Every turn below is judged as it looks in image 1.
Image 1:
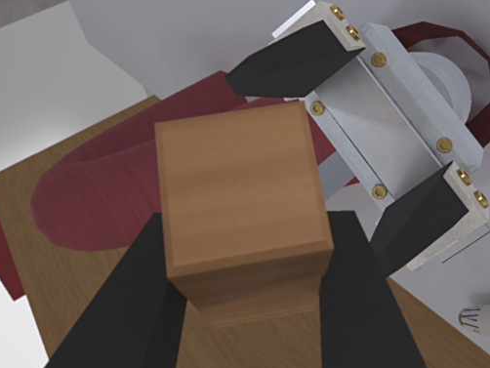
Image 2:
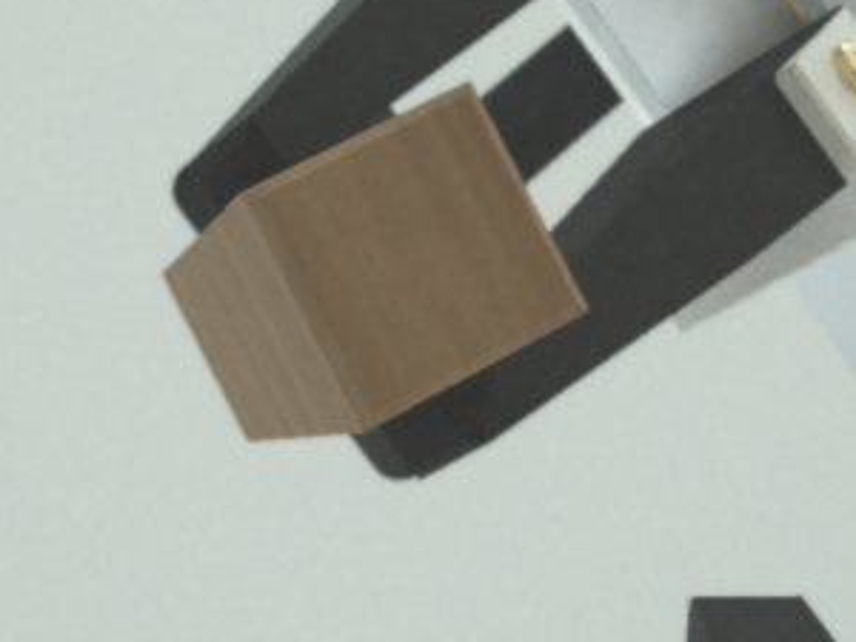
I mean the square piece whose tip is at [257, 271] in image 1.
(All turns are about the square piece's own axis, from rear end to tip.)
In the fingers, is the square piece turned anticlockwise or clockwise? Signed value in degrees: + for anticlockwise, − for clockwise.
+9.6

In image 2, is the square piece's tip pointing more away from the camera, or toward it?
Toward
